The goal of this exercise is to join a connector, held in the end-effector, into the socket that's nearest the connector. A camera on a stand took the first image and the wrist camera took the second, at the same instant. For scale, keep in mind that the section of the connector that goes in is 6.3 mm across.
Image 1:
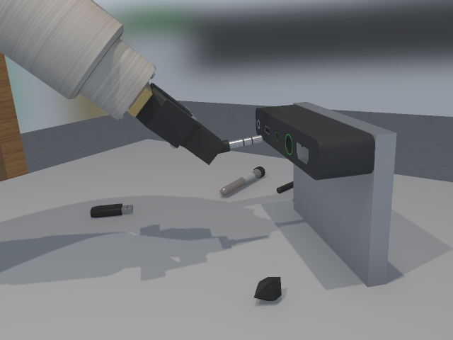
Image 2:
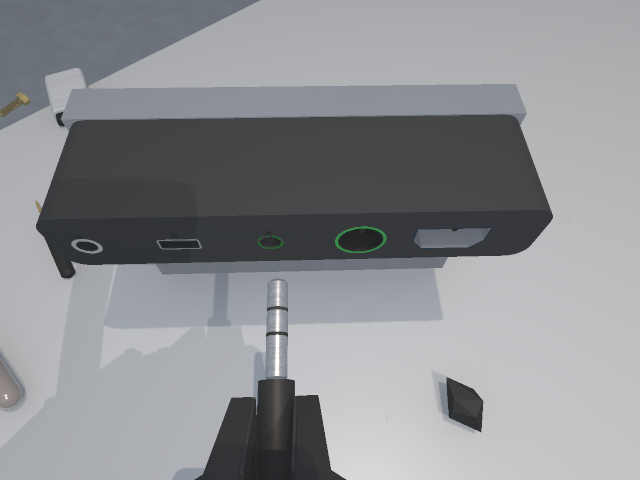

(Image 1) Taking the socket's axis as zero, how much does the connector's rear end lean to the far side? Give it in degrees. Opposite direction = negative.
1.8

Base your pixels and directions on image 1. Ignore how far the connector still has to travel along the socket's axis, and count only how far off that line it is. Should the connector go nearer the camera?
No

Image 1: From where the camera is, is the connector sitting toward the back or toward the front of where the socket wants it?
front
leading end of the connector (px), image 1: x=262, y=138
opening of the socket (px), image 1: x=277, y=136
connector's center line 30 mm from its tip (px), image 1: x=228, y=145
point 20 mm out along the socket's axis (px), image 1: x=255, y=139
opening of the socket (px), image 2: x=270, y=242
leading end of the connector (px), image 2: x=277, y=280
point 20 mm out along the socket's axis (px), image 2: x=269, y=298
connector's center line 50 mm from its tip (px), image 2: x=275, y=459
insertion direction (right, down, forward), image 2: [-0.03, -0.86, 0.51]
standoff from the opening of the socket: 14 mm
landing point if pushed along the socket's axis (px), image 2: x=278, y=241
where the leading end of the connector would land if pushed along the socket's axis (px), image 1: x=278, y=136
